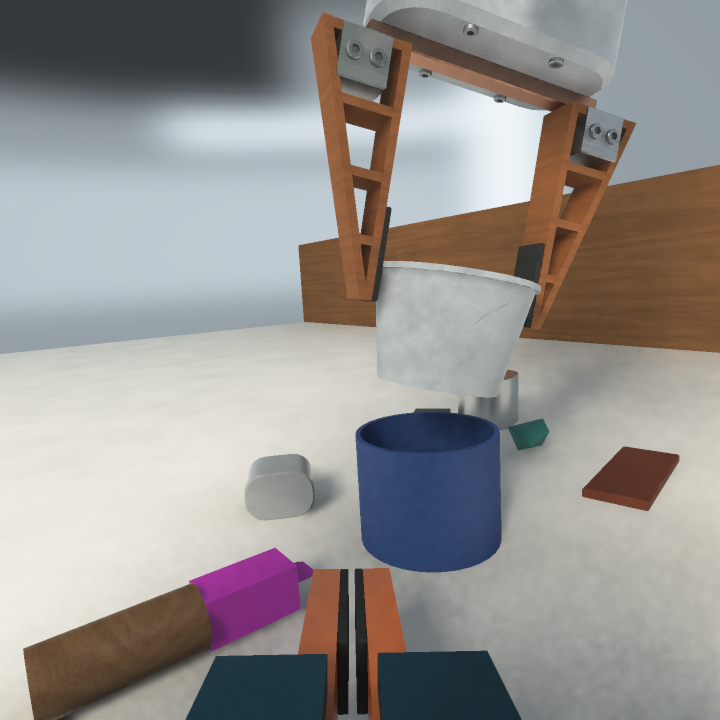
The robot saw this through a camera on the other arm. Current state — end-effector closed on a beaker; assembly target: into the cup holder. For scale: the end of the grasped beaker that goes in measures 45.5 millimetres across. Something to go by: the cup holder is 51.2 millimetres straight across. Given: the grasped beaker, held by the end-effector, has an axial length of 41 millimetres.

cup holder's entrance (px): (426, 430)
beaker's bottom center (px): (436, 385)
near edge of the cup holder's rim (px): (426, 452)
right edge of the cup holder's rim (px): (493, 428)
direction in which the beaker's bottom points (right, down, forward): [-0.15, 0.99, 0.07]
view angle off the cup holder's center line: 73°
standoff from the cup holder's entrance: 17.7 mm
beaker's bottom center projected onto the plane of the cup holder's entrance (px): (437, 429)
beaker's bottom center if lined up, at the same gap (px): (424, 385)
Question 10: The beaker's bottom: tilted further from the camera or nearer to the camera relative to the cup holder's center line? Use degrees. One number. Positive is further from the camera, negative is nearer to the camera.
-6
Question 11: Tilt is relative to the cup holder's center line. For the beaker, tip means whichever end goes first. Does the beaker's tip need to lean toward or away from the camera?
It needs to lean away from the camera.
